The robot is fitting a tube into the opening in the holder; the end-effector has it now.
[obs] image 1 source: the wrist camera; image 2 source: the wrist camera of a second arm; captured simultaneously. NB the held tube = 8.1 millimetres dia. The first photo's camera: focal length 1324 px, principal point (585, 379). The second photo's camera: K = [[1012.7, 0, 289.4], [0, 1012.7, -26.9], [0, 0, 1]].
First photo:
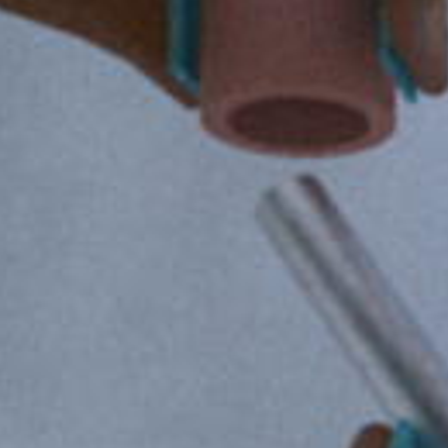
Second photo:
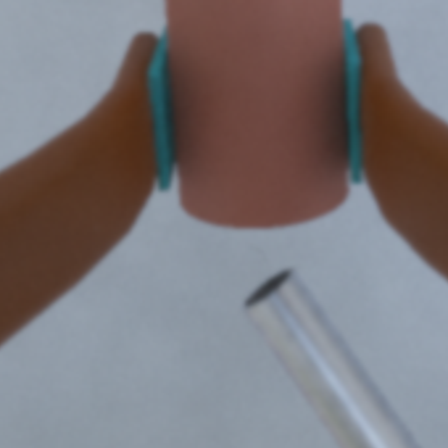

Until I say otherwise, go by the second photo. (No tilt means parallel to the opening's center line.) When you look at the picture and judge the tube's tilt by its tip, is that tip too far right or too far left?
The tip is too far left.
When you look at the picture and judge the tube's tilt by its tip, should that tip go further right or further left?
The tip should go further right.
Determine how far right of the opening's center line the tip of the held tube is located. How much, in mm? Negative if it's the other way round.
0
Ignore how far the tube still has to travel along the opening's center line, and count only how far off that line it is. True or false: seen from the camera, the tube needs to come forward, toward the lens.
False
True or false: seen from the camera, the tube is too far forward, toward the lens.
True
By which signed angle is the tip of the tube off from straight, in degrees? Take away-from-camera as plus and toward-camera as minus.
+12°
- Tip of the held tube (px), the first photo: (288, 201)
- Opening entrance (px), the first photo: (299, 124)
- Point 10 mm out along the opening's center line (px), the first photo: (299, 210)
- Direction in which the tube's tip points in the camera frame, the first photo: [-0.56, -0.76, 0.33]
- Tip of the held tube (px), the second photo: (268, 287)
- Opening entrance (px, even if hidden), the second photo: (264, 191)
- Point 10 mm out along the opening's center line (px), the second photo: (268, 265)
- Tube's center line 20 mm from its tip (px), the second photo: (361, 421)
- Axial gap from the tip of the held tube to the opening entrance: 11 mm
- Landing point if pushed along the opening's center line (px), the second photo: (263, 207)
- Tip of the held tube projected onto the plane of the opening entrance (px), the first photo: (288, 108)
